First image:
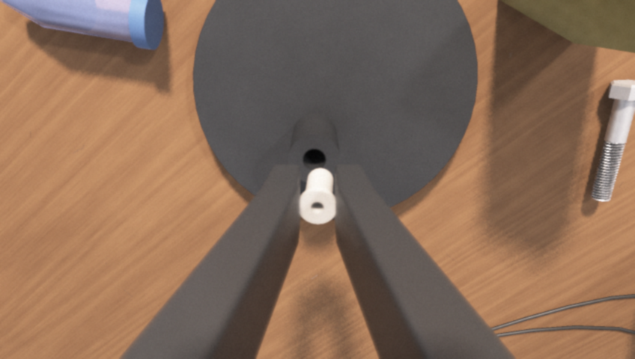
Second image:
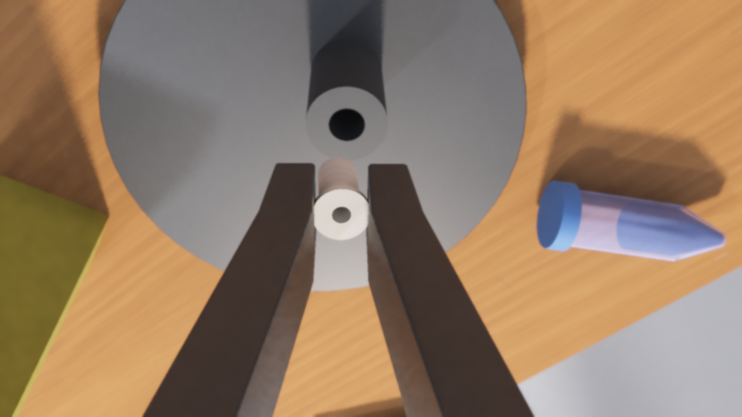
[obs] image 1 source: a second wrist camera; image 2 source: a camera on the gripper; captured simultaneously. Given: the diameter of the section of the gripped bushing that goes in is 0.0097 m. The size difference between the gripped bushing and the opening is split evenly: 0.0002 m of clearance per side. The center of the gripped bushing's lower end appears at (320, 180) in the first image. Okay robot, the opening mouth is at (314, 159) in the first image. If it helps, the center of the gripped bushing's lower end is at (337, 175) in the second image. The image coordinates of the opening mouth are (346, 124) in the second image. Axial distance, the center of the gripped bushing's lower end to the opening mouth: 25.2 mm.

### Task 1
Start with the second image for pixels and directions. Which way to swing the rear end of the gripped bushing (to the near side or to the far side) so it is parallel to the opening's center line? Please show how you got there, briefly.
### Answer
If it were straight, the gripped bushing would be seen about 31° from end-on
It's seen about 27° from end-on
Its rear end leans 31 - 27 = 4° to the near side, so its tip points to the far side
So: Far side
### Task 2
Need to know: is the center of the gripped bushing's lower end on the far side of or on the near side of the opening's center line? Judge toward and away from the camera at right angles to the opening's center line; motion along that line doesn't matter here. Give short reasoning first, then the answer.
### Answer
The second image: tip at (337, 175), opening at (346, 124)
The first image: tip at (320, 180), opening at (314, 159)
Let g be the gap along the axis, d the offset away from the second image's camera, and s the offset to the right in the second image
s ≈ -2.5 mm
In the second image it looks 12.4 mm out along the axis: 0.45 g + 0.89 d + 0.01 s = 12.4
In the first image it looks 7.7 mm out along the axis: 0.36 g - 0.93 d + 0.02 s = 7.7
Solving: g = 25.0 mm, d = 1.3 mm
So: Far side
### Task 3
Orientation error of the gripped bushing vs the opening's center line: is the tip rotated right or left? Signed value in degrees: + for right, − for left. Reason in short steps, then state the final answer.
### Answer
Tip at (337, 175)
10 mm back along its center line: (339, 194)
If it were straight, that would be at (336, 196)
The difference has a component of 2.5 px right
At about 4.22 px/mm, that's 2.5 / 4.22 = 0.6 mm
Its rear end leans asin(0.6 / 10) = 3° that way, so its tip points left
So: -3
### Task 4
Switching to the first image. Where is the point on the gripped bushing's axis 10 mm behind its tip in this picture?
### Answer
(319, 193)
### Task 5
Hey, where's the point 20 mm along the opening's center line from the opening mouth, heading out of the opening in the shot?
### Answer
(313, 177)
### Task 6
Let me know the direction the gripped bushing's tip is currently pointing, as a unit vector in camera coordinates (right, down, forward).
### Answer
[0.06, -0.46, 0.89]
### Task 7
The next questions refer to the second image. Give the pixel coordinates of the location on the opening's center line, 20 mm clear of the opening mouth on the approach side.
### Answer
(347, 160)
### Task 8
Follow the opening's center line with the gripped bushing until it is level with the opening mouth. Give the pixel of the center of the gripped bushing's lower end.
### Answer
(337, 129)
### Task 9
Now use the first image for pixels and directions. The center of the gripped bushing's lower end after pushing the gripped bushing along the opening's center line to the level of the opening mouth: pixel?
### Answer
(320, 157)
